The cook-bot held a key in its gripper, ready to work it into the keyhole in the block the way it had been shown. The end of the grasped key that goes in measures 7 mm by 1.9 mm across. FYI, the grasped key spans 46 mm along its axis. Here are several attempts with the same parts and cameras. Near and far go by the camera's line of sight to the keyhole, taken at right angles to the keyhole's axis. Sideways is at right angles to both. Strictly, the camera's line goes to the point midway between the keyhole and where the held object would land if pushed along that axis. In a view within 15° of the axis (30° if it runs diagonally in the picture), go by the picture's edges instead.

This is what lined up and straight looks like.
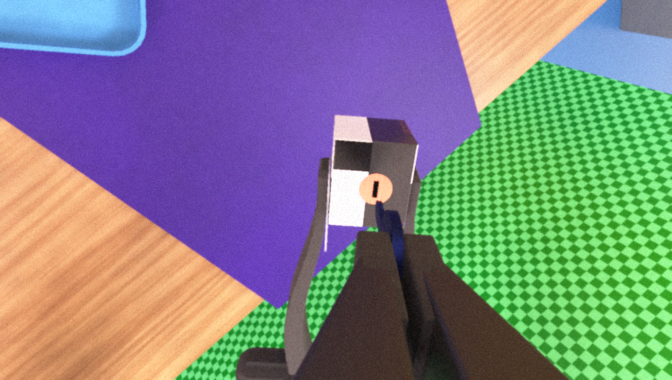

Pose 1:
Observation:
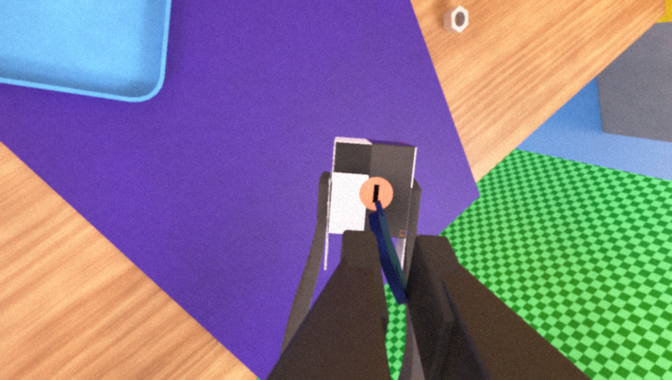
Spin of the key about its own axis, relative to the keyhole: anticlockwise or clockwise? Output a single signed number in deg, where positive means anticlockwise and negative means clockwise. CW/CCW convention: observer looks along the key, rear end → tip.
26
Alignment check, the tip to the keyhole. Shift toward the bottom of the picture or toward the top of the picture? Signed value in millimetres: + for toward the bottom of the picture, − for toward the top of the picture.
-1.4
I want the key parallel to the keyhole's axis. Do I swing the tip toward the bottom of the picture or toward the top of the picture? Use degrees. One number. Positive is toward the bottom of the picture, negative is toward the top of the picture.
15
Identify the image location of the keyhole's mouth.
[375, 193]
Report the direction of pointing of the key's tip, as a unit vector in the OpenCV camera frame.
[0.01, -0.42, 0.91]

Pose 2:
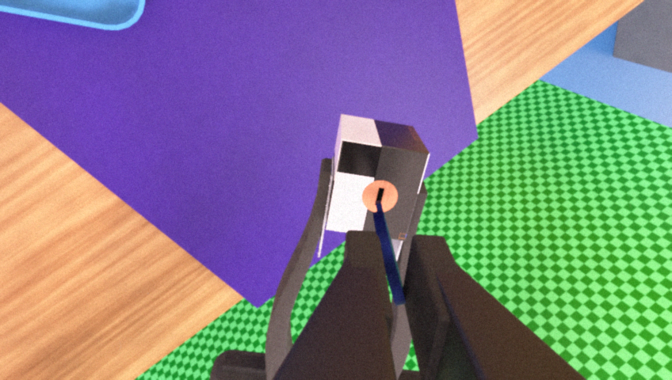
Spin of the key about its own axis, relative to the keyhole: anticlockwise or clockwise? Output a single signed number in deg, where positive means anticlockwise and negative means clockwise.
26
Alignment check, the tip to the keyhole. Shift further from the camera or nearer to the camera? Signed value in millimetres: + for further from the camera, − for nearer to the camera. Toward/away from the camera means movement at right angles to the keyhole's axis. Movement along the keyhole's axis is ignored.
-1.2
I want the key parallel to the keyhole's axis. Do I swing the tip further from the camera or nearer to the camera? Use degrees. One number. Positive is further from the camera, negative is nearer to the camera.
0
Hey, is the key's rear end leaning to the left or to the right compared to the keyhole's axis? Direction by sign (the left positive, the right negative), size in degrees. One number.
0
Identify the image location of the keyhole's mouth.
[379, 196]
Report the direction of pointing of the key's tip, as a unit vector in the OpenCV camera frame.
[0.01, -0.42, 0.91]

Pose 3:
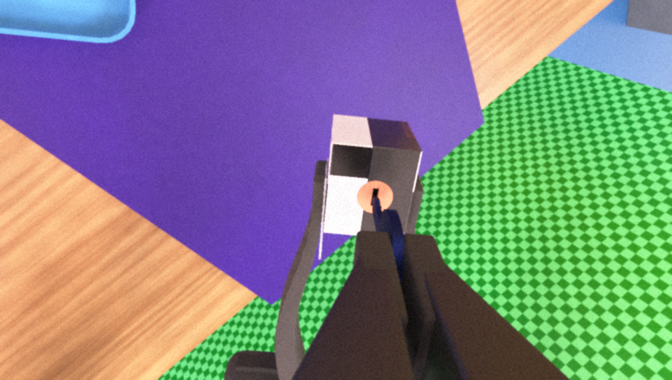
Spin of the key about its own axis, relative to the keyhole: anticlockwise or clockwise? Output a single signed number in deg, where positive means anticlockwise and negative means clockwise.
1
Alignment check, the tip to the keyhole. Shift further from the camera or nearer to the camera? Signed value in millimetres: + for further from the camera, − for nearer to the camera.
0.0
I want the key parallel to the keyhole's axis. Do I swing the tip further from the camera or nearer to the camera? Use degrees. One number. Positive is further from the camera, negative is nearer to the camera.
1
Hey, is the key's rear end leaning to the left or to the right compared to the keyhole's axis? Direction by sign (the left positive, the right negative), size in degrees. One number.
-2
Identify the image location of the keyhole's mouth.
[374, 197]
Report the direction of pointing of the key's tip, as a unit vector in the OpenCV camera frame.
[-0.02, -0.46, 0.89]

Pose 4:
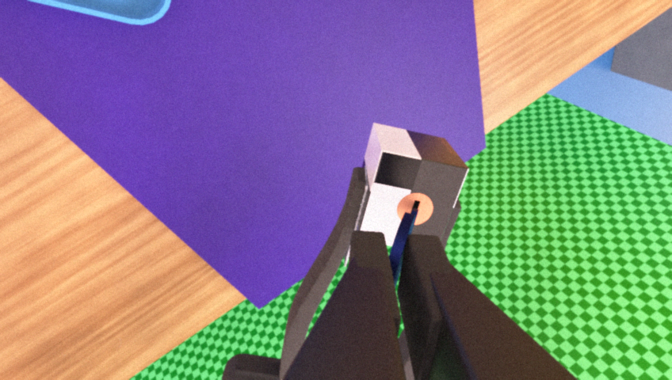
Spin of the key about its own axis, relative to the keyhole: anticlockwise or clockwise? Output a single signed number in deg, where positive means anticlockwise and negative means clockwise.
3
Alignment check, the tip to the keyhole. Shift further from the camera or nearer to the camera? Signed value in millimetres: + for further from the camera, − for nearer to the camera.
0.0
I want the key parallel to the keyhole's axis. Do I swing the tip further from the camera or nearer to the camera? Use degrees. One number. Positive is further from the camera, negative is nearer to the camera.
-11
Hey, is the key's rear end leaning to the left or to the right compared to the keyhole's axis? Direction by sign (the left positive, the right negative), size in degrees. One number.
16
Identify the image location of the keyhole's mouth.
[414, 209]
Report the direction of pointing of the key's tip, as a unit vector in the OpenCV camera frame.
[0.33, -0.35, 0.88]

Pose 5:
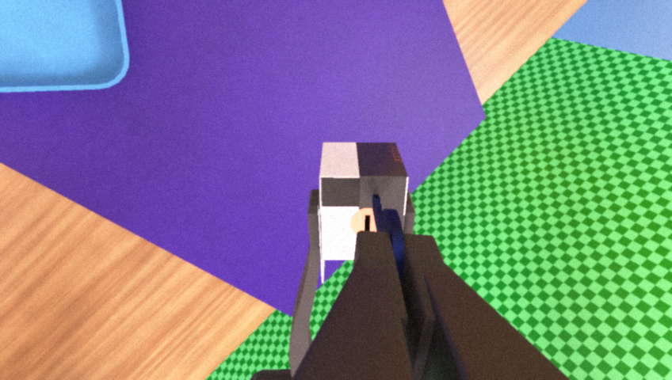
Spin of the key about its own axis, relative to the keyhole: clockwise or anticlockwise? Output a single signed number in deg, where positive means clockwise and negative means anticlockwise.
4
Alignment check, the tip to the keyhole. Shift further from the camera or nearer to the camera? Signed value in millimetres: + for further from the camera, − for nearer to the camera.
11.1
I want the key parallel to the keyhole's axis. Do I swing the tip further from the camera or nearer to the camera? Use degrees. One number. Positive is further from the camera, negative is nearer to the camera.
2
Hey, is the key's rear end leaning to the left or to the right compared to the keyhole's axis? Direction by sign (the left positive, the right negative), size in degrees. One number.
-1
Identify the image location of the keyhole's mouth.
[367, 223]
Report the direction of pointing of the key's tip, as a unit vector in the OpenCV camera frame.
[-0.02, -0.48, 0.88]

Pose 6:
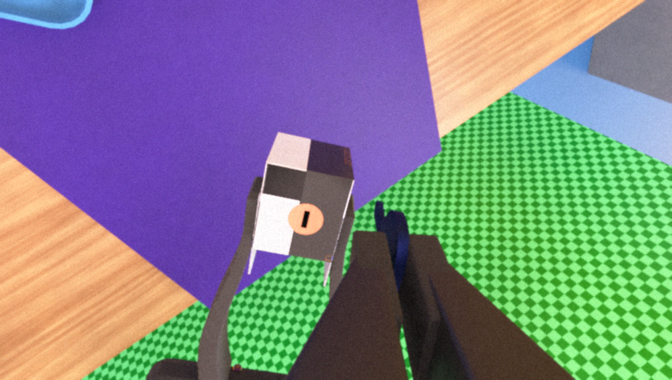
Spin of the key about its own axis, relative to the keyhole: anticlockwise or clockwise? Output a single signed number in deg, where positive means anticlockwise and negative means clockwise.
1
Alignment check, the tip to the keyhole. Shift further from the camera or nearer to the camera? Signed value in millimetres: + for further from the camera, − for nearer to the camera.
5.2
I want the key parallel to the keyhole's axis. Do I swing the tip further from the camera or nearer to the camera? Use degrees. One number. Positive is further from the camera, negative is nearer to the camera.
0
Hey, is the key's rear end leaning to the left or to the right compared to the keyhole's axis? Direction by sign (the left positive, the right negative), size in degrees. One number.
1
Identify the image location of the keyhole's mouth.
[305, 219]
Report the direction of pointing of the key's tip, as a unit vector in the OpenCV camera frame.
[0.01, -0.42, 0.91]

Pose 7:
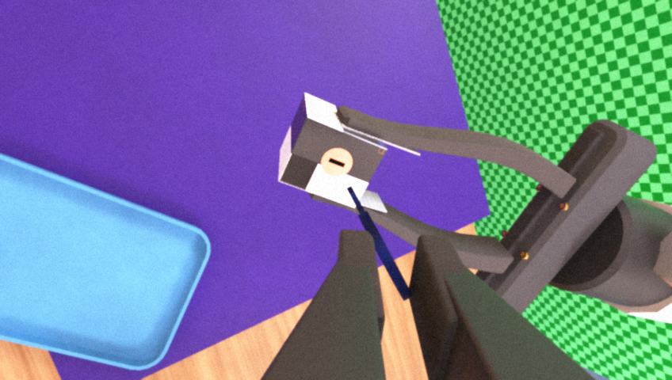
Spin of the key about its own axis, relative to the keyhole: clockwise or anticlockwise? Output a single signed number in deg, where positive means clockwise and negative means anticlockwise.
40
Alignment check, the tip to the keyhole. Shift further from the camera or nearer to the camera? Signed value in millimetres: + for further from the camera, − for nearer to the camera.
2.9
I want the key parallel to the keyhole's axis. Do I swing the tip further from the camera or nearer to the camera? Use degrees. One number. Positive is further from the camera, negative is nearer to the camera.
8
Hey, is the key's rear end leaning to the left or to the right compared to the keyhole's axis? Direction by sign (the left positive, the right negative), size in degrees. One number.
-8
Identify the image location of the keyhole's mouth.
[336, 162]
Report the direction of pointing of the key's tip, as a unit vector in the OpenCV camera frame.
[-0.27, -0.56, 0.79]
